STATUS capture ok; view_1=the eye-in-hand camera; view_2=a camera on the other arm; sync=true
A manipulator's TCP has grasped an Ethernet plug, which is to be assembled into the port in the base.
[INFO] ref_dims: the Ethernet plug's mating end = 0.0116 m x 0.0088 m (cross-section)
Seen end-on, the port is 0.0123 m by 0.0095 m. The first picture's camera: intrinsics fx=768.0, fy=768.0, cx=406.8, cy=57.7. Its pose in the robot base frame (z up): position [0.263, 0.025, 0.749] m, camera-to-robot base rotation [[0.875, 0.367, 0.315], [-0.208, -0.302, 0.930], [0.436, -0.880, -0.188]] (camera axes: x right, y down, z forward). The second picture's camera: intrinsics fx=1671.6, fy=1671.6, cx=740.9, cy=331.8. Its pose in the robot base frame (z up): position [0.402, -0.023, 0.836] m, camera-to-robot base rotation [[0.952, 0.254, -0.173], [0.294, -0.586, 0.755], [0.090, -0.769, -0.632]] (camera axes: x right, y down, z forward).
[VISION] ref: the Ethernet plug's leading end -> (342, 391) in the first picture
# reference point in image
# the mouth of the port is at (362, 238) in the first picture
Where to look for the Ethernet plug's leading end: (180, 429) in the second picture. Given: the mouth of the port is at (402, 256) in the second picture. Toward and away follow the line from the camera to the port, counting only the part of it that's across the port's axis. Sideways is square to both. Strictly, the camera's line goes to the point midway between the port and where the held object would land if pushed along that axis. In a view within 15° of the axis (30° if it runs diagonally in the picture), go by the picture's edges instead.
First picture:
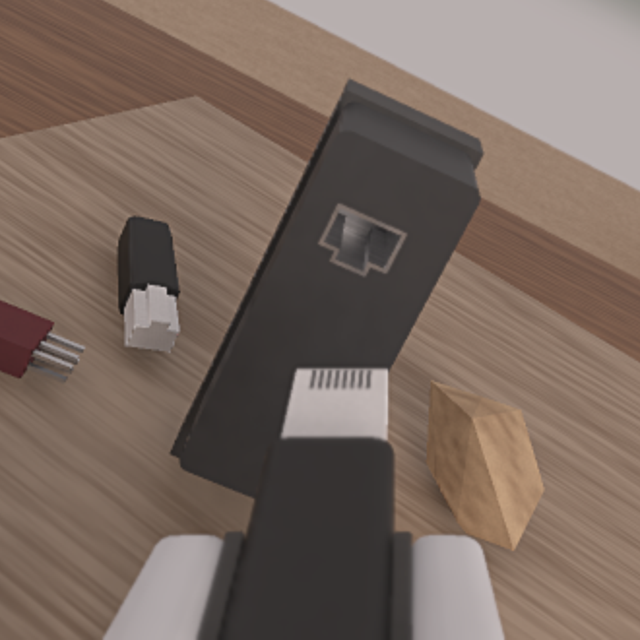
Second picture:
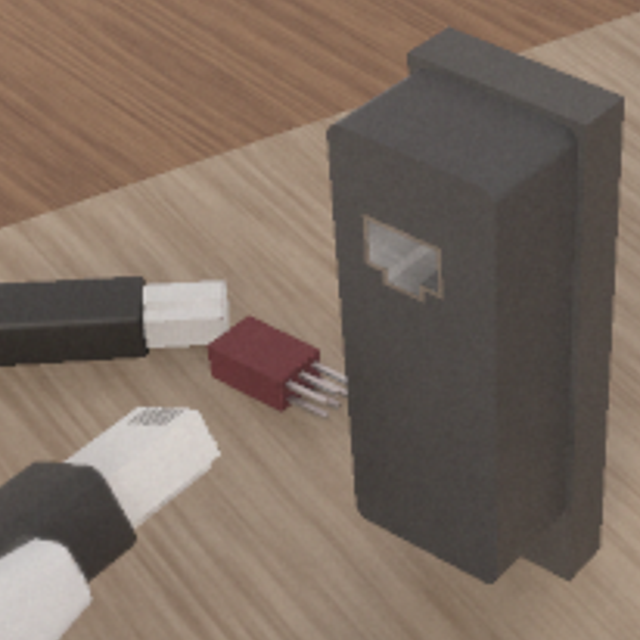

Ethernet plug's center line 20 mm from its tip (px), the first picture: (327, 515)
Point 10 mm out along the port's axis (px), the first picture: (359, 264)
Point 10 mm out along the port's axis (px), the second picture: (356, 291)
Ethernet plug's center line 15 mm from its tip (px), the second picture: (87, 500)
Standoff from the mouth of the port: 43 mm
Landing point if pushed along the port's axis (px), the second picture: (403, 261)
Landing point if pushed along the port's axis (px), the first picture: (360, 242)
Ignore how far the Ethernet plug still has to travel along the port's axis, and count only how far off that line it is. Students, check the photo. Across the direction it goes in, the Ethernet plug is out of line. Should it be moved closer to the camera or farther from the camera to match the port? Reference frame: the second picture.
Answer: Closer
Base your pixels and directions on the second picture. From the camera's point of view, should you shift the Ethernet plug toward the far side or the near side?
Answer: The near side
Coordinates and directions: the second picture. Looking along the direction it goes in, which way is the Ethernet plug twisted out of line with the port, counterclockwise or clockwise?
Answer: It's twisted 26° counterclockwise out of line.
